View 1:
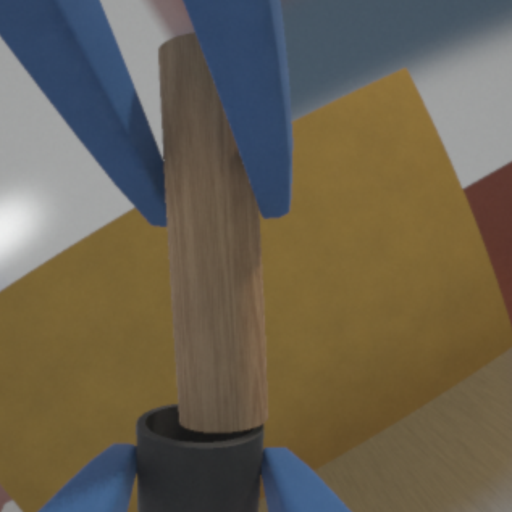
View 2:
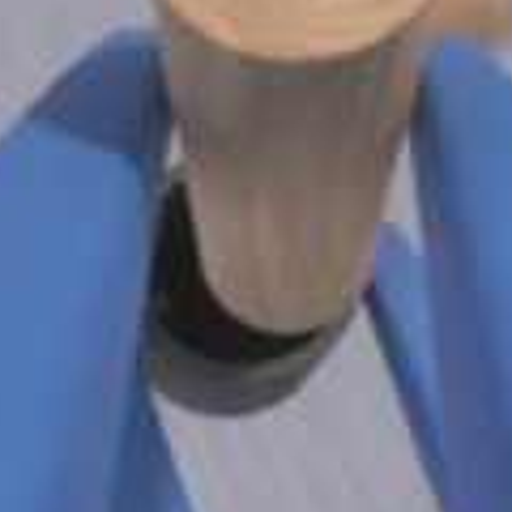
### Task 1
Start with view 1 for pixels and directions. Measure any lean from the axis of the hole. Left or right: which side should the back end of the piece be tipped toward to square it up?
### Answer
Right
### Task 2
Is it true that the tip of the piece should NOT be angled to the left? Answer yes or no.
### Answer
no
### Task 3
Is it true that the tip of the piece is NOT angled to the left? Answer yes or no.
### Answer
yes
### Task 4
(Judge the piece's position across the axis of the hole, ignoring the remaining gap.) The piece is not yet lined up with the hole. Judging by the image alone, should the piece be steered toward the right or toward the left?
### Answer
Toward the left
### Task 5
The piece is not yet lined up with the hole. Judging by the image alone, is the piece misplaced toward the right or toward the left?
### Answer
Toward the right
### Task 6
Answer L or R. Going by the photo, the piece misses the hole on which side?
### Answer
R
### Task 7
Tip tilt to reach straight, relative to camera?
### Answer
3° away from the camera.
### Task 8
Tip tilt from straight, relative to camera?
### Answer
3° toward the camera.
